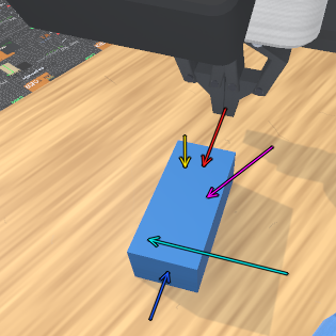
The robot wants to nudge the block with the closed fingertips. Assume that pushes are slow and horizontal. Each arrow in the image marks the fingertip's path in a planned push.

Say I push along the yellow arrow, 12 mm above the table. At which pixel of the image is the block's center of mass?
(187, 212)

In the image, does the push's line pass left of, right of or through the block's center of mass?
Through it

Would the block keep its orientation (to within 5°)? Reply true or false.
true
